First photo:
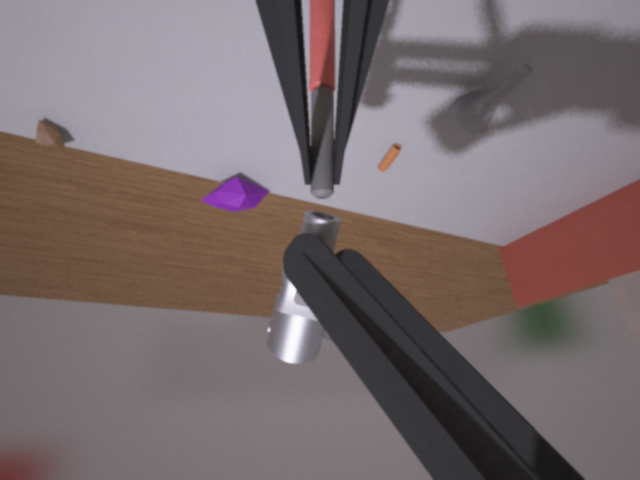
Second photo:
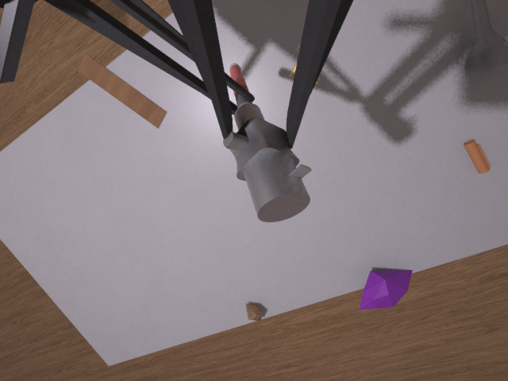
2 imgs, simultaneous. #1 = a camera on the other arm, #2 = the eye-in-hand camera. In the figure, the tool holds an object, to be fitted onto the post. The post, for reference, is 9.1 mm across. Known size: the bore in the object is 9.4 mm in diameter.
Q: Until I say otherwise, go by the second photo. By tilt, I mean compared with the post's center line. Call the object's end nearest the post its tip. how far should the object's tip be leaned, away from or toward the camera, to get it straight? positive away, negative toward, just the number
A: +25°

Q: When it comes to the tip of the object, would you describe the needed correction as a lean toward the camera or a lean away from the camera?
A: Away

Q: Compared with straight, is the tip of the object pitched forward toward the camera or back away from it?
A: The tip is pitched forward toward the camera.

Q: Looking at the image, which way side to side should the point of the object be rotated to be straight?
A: Right

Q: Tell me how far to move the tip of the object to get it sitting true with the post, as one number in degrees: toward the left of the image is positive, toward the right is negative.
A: -4°
